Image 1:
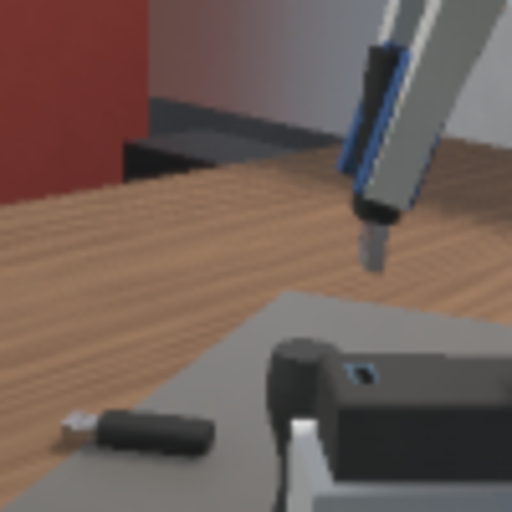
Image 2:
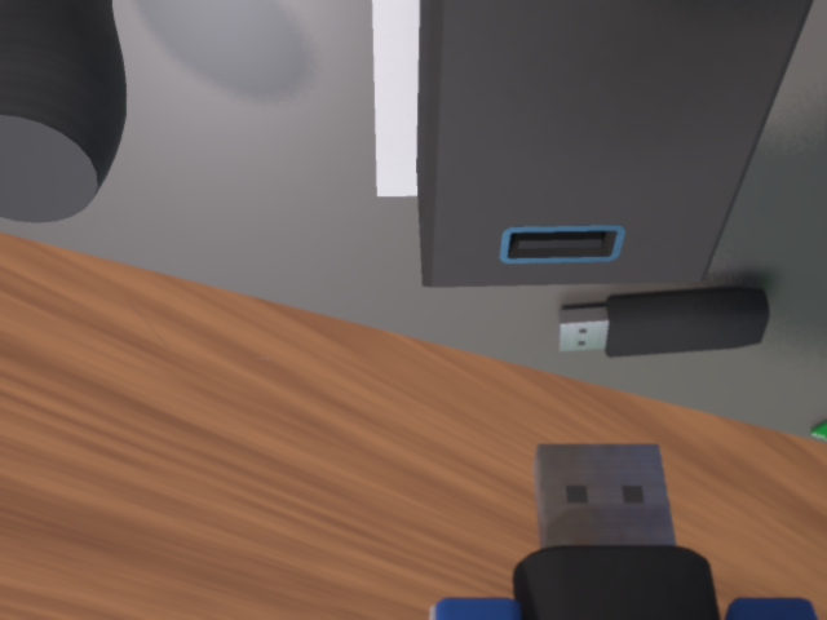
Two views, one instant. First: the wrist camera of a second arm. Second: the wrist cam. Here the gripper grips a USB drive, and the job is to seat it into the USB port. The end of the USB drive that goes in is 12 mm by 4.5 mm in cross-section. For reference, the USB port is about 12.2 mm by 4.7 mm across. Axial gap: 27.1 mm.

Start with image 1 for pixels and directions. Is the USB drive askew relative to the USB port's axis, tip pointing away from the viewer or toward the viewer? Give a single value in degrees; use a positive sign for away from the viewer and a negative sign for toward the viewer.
-2
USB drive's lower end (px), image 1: (370, 266)
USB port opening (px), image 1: (362, 374)
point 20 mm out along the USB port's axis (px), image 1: (368, 295)
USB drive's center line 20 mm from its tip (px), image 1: (379, 182)
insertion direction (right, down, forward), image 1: [-0.08, 0.93, 0.37]
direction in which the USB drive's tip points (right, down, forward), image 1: [-0.11, 0.94, 0.33]
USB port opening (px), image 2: (561, 244)
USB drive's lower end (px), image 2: (594, 454)
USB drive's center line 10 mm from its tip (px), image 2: (606, 547)
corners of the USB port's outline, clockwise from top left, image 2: (510, 232), (618, 229), (611, 256), (506, 258)
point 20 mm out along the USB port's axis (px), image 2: (585, 393)
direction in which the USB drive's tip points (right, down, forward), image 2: [0.00, -0.78, 0.62]
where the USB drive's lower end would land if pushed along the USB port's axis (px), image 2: (561, 244)
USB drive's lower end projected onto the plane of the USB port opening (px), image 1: (362, 374)
